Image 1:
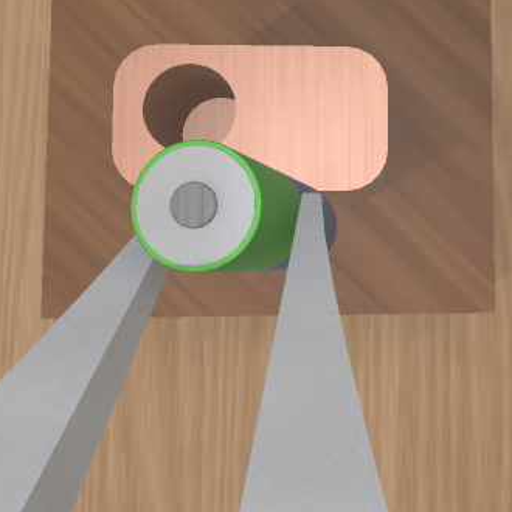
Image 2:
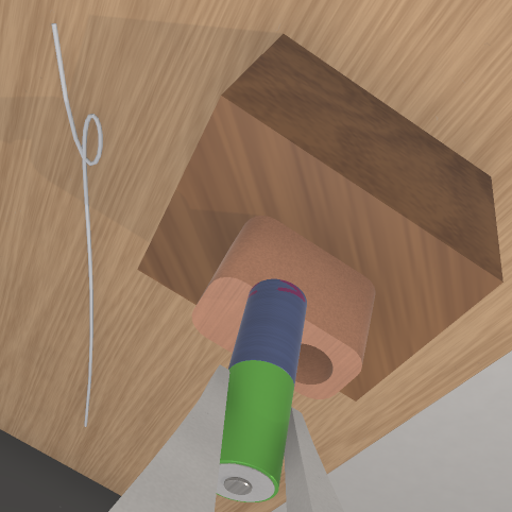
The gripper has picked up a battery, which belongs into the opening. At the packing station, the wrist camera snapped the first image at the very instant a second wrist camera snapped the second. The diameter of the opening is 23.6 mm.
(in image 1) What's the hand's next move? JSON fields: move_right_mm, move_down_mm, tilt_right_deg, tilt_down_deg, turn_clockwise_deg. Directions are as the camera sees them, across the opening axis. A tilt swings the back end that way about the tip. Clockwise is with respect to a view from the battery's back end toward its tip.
{"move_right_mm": -28.1, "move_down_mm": -30.7, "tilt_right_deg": 7, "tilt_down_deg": 0, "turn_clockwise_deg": 0}

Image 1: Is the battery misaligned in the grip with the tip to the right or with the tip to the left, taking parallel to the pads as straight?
right
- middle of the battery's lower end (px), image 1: (294, 226)
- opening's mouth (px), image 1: (189, 108)
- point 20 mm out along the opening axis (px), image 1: (170, 92)
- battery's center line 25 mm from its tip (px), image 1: (268, 221)
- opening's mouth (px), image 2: (304, 364)
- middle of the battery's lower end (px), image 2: (277, 300)
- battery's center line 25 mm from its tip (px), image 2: (266, 353)
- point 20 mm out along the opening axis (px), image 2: (293, 401)
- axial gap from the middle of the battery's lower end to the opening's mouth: 11 mm
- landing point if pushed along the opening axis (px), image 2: (284, 283)
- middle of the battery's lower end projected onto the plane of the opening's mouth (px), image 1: (298, 228)

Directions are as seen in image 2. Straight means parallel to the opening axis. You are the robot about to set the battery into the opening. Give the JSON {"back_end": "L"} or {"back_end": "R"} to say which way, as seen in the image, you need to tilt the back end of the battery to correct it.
{"back_end": "L"}
